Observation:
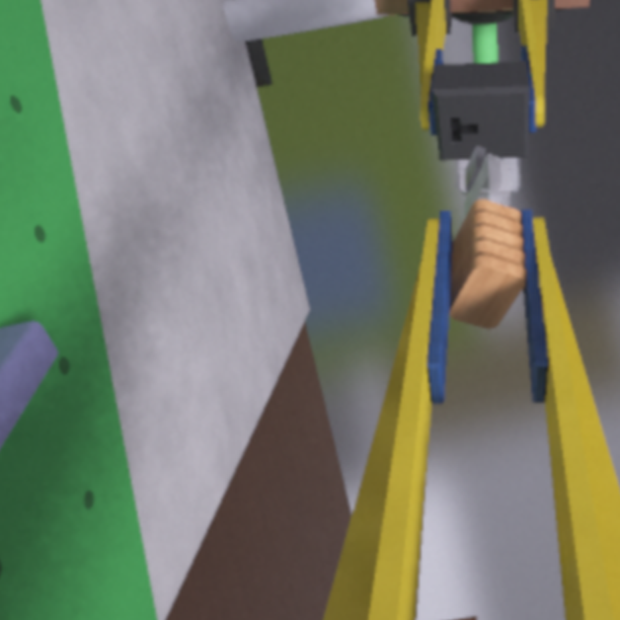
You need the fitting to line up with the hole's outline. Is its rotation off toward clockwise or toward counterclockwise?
It's off toward clockwise.

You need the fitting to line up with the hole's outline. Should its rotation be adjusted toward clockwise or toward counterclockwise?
It should be adjusted toward counterclockwise.

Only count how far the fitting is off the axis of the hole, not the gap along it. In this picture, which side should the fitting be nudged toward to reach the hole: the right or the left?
It should be nudged toward the left.

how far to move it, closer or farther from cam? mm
farther, 4.0 mm

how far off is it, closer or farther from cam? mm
closer, 4.0 mm

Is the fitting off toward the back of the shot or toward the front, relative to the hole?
Toward the front
